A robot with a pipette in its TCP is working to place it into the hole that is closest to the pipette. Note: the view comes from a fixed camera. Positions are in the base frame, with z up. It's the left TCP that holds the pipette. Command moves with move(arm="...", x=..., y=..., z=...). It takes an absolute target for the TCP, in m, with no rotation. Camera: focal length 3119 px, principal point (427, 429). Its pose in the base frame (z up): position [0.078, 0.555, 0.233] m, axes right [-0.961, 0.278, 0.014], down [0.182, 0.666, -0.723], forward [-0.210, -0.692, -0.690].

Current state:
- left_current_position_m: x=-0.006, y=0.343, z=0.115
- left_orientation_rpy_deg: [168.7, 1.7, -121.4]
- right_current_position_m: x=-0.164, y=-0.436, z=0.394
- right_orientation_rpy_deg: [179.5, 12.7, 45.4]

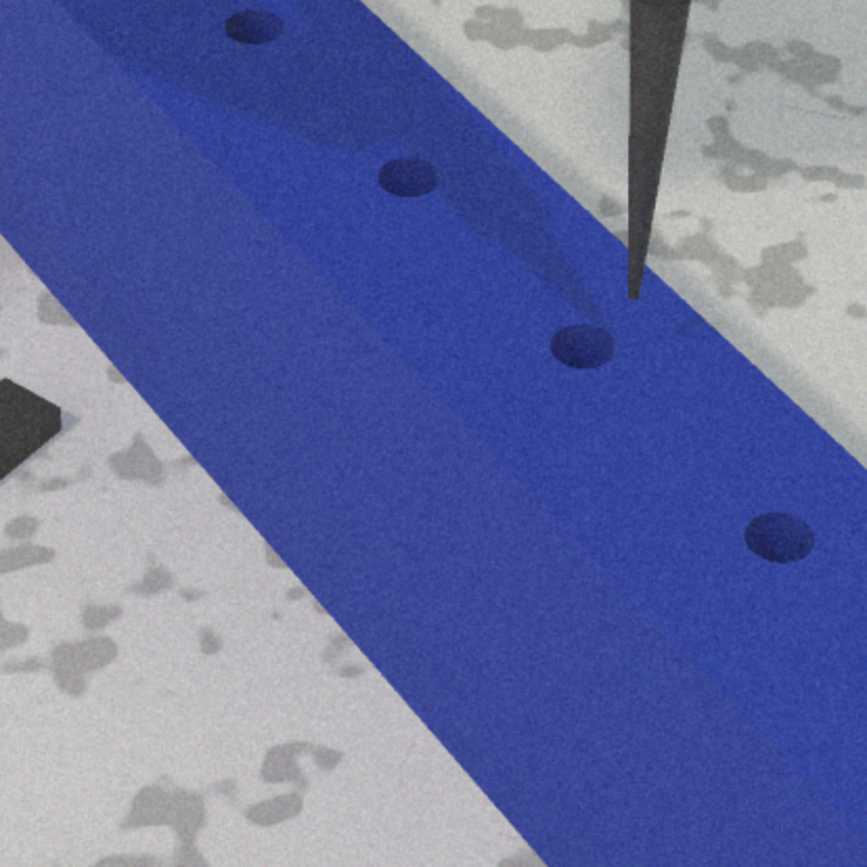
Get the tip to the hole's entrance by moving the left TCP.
move(arm="left", x=-0.002, y=0.341, z=0.108)

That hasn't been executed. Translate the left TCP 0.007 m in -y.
move(arm="left", x=-0.006, y=0.336, z=0.115)
